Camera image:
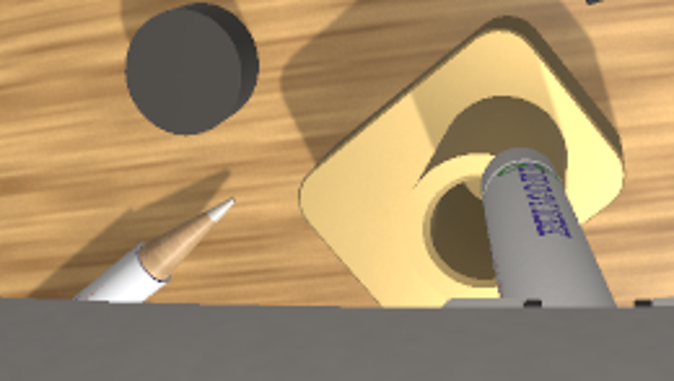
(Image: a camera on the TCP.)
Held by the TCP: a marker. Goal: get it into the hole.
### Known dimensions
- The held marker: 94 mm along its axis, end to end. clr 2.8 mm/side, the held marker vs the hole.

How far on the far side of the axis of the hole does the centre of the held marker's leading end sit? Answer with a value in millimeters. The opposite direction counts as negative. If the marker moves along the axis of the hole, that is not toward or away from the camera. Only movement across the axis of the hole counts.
-12.0

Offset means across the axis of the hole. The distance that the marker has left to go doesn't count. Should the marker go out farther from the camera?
Yes

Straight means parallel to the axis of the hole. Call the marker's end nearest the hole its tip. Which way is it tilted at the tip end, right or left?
left

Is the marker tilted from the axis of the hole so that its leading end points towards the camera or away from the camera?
away

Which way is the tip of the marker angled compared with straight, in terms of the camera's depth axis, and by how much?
Away from the camera, 2°
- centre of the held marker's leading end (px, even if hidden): (519, 183)
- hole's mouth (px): (482, 232)
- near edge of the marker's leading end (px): (527, 153)
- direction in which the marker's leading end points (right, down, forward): [-0.13, -0.27, 0.95]
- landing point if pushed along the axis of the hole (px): (522, 169)
